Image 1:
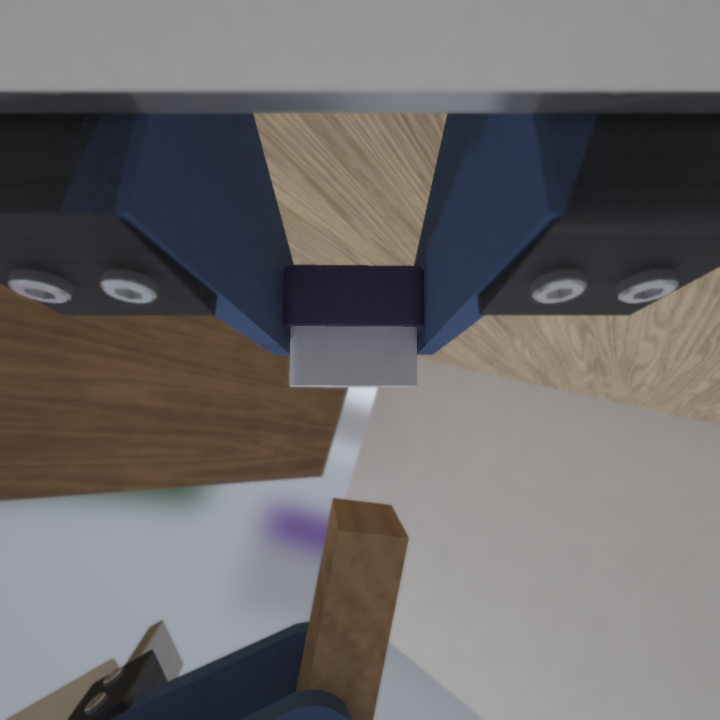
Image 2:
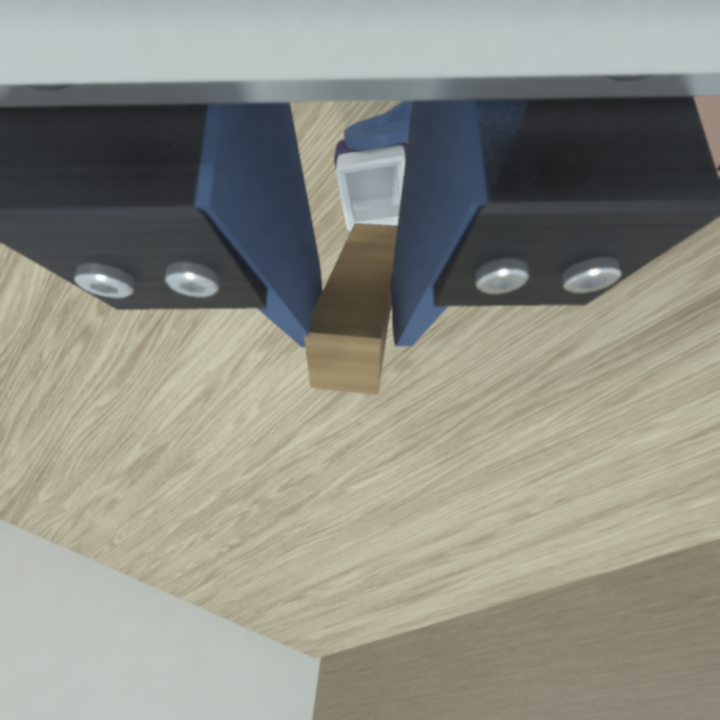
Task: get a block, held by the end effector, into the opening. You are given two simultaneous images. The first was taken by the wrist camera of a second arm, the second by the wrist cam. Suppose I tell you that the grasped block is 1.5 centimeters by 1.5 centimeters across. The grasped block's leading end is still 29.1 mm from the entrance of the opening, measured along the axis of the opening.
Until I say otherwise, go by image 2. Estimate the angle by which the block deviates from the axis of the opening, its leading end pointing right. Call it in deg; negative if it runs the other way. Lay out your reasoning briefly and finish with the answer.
Leading end at (376, 246)
50 mm back along its center line: (352, 329)
If it were straight, that would be at (377, 357)
The difference has a component of 23.9 px left
At about 4.18 px/mm, that's 23.9 / 4.18 = 5.7 mm
Its back end leans asin(5.7 / 50) = 7° that way, so its leading end points right
Answer: +7

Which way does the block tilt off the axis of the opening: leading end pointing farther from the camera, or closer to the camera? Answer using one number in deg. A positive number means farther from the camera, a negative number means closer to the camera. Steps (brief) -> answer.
If it were straight, the block would be seen about 31° from end-on
It's seen about 22° from end-on
Its back end leans 31 - 22 = 9° closer to the camera, so its leading end points farther from the camera
Answer: +9

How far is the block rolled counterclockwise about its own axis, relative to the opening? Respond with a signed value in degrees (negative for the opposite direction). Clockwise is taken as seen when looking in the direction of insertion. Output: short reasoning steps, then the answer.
Across its leading end, its midline runs from (354, 245) to (398, 247)
Matched to the opening, that would run from (354, 248) to (398, 244)
So it's rolled about 9° clockwise
Answer: -9

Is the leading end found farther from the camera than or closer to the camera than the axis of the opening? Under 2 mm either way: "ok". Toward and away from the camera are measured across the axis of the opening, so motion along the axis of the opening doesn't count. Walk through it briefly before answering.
Image 2: leading end at (376, 246), opening at (374, 197)
Image 1: leading end at (368, 516), opening at (353, 386)
Let g be the gap along the axis, d the offset away from image 2's camera, and s the offset to the right in image 2
s ≈ 0.7 mm
In image 2 it looks 15.1 mm out along the axis: 0.41 g + 0.91 d = 15.1
In image 1 it looks 29.1 mm out along the axis: 1.0 g + 0.01 s = 29.1
Solving: g = 29.1 mm, d = 3.5 mm
Answer: farther
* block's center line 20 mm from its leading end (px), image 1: (351, 601)
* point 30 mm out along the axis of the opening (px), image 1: (352, 519)
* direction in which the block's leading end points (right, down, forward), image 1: [0.19, -0.98, -0.02]
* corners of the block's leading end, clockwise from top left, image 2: (354, 222), (400, 225), (396, 268), (354, 265)
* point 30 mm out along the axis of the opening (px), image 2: (374, 238)
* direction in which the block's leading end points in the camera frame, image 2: [0.14, -0.63, 0.76]
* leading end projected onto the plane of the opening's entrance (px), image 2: (375, 205)
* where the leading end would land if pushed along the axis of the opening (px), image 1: (368, 386)

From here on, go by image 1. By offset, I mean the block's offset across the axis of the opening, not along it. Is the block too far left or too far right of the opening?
right

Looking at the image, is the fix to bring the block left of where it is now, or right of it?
The fix is to bring it left.
